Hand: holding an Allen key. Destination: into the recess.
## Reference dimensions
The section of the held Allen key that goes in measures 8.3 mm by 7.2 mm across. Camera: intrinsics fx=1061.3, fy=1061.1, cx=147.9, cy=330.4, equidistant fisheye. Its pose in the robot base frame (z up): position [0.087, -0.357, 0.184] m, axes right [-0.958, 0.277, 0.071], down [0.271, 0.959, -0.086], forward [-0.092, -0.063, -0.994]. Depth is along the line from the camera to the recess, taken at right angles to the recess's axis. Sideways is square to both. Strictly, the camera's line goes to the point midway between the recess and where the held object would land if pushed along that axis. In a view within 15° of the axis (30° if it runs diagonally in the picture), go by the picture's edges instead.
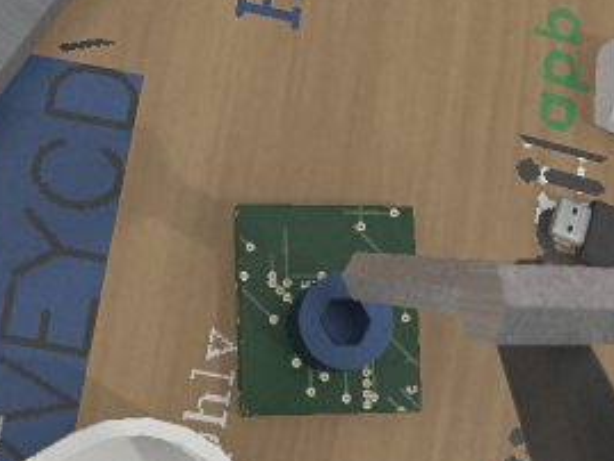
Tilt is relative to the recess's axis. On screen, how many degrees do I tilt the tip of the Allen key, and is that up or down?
14°, down
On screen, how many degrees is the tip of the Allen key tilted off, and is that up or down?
14°, up
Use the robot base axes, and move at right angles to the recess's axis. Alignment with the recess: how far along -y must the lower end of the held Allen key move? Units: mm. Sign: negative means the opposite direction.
-5.6
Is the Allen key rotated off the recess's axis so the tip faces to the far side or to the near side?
Near side
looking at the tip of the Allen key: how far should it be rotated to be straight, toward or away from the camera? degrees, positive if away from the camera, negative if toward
+8°
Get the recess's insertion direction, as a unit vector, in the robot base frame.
[0.00, 0.00, -1.00]
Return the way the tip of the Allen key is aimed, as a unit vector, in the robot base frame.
[0.16, -0.23, -0.96]
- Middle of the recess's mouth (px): [347, 320]
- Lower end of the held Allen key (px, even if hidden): [364, 276]
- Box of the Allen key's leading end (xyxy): [344, 255, 383, 296]
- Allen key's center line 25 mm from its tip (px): [452, 285]
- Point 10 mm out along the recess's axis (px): [363, 314]
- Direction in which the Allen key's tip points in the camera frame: [-0.29, -0.09, 0.95]
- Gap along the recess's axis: 11.8 mm
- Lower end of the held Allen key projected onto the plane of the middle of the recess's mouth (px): [344, 285]
